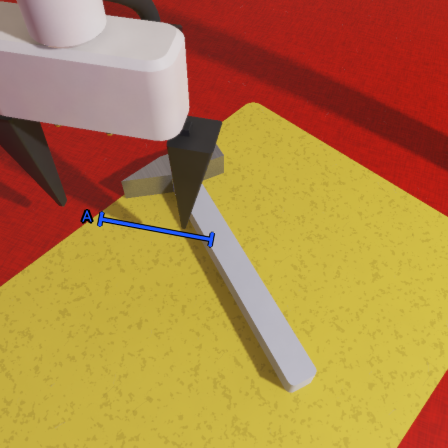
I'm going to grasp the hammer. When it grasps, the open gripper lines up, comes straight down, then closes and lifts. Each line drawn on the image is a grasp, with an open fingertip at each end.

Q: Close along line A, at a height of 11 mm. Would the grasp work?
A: No.
